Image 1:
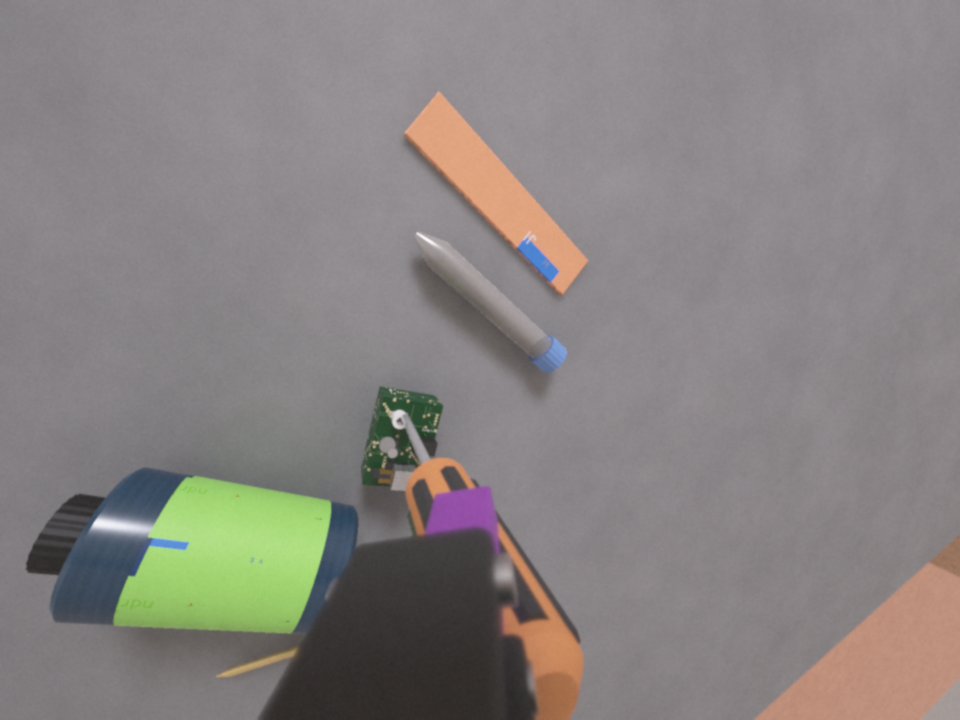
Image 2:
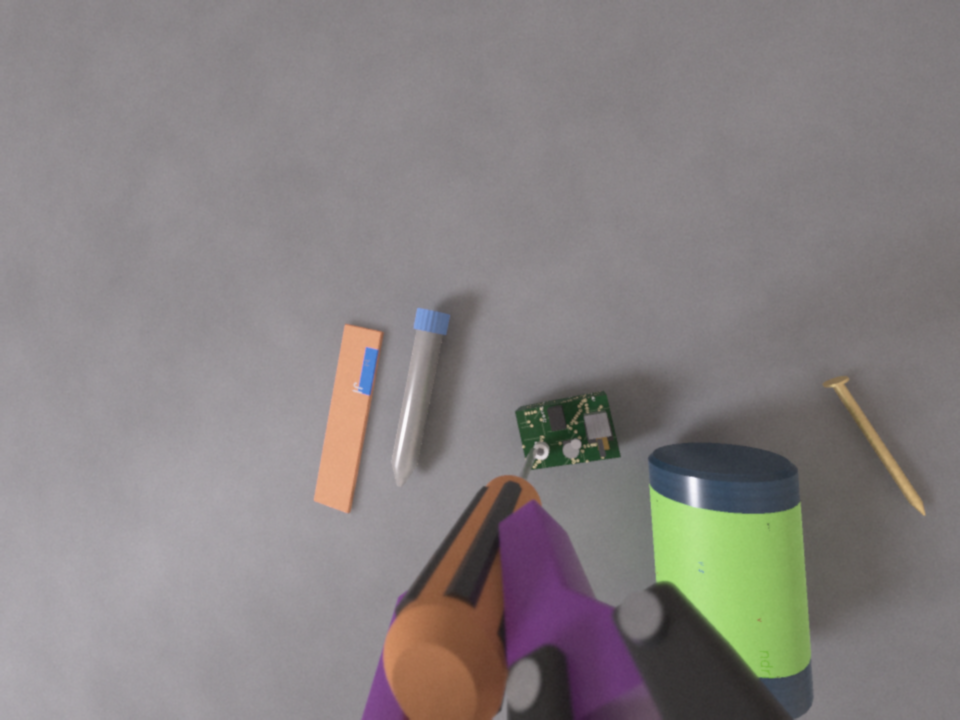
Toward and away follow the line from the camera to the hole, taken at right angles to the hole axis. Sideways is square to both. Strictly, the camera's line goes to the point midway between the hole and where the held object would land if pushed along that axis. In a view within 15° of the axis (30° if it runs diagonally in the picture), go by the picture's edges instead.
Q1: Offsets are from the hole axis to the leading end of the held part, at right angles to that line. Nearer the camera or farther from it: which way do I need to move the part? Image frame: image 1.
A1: Farther from it.

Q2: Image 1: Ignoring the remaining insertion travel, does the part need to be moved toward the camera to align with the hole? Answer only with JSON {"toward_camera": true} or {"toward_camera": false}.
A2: {"toward_camera": false}

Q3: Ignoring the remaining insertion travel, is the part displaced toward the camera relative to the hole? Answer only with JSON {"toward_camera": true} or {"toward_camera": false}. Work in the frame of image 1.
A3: {"toward_camera": true}

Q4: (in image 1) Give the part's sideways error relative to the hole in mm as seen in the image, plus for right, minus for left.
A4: +2.4 mm

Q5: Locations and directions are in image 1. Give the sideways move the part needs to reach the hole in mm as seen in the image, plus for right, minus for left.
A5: -2.4 mm

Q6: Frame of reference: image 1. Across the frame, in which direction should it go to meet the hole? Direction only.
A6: left
